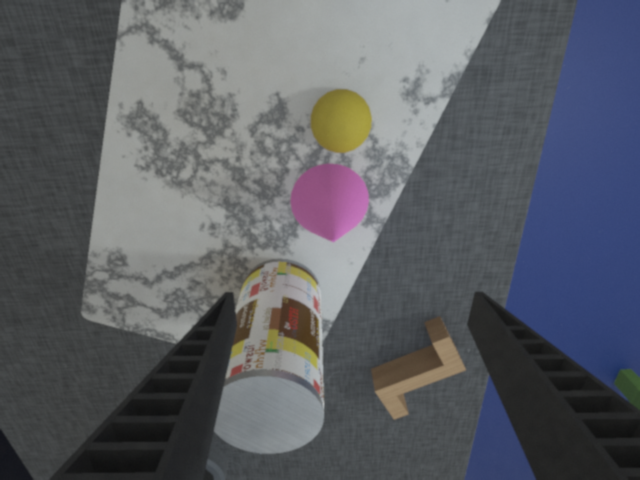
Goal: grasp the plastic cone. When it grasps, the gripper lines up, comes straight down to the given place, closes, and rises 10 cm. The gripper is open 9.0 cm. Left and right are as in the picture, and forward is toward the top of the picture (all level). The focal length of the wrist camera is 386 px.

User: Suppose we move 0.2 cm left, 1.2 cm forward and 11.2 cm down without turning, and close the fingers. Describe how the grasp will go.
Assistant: The fingers miss it, and close on air.
